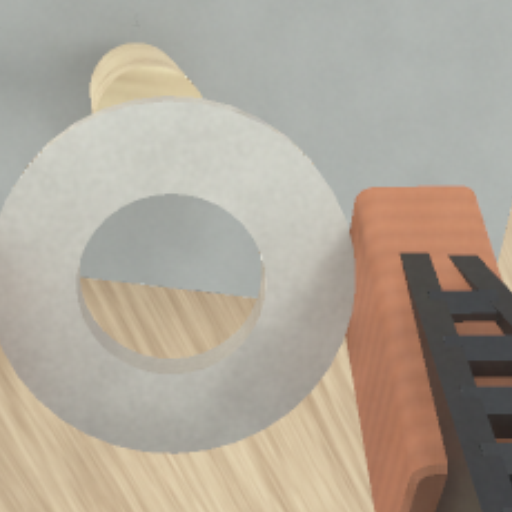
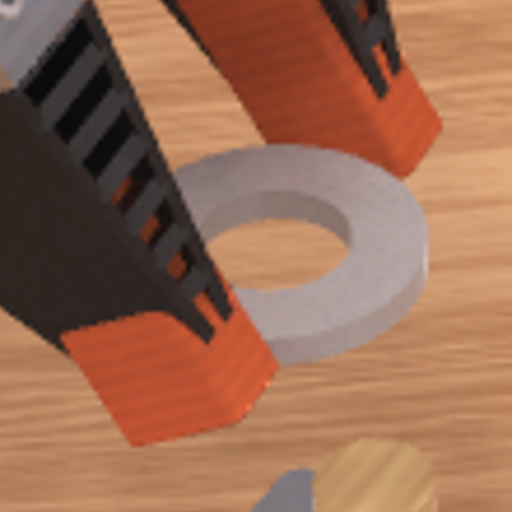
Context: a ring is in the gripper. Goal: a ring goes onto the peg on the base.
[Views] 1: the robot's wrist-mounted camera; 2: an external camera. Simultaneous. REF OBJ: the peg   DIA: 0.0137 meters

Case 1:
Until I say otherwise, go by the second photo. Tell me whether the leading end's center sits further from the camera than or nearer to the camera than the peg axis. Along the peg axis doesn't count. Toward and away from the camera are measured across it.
further
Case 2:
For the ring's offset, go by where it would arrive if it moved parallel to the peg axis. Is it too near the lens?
No
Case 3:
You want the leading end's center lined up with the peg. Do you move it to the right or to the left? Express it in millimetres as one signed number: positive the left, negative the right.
-8.3
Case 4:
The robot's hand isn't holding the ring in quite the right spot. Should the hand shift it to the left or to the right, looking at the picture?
It should shift it to the right.
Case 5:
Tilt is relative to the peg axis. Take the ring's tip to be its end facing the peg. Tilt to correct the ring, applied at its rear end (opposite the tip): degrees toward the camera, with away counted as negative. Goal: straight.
4°
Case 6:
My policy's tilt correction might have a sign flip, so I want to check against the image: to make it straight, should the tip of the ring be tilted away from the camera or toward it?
The tip should be tilted away from the camera.
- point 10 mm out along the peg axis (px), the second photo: (367, 418)
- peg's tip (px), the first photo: (151, 124)
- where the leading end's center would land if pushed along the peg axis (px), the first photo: (149, 202)
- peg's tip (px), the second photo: (373, 481)
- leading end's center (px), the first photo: (170, 273)
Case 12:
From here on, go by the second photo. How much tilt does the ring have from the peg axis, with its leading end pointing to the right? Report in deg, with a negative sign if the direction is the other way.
-2
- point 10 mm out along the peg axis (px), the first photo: (157, 138)
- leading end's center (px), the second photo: (274, 268)
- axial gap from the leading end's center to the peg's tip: 29.6 mm
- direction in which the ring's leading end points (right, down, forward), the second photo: [0.01, 0.78, 0.63]
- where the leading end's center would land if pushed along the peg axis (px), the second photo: (296, 460)
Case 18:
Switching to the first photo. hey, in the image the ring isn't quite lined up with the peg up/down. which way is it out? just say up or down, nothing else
down
